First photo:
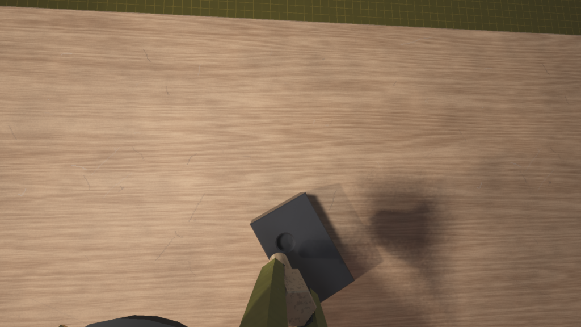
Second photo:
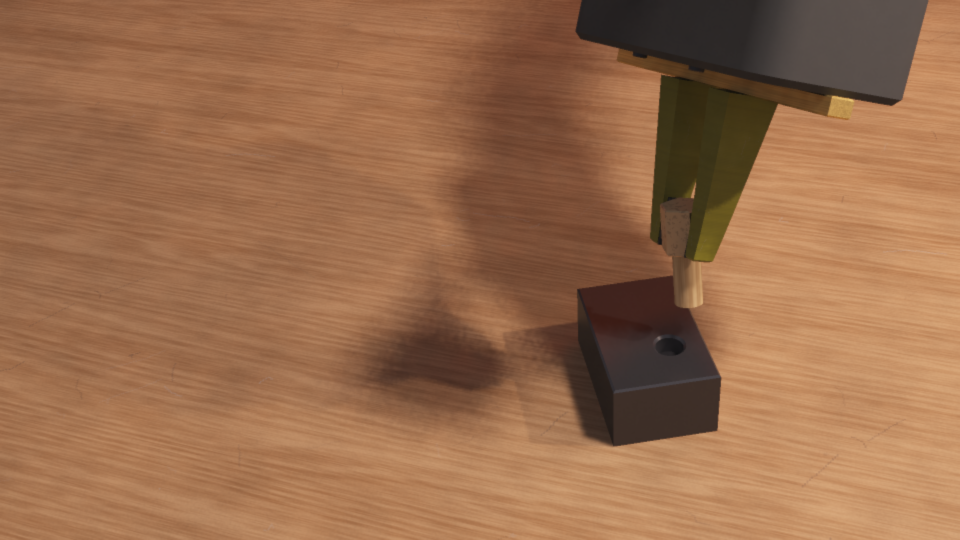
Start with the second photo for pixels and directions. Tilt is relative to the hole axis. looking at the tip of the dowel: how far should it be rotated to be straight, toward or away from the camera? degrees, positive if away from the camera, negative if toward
+16°

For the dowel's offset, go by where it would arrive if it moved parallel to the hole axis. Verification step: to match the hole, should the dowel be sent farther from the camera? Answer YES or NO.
NO

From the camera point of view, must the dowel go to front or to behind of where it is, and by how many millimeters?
To front, 5 mm

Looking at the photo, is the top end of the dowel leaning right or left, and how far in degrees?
Left, 5°

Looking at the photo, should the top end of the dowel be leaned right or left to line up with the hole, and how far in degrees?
Right, 5°

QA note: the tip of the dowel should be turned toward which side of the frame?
Left

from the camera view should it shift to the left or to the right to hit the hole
to the left

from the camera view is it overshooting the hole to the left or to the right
to the right
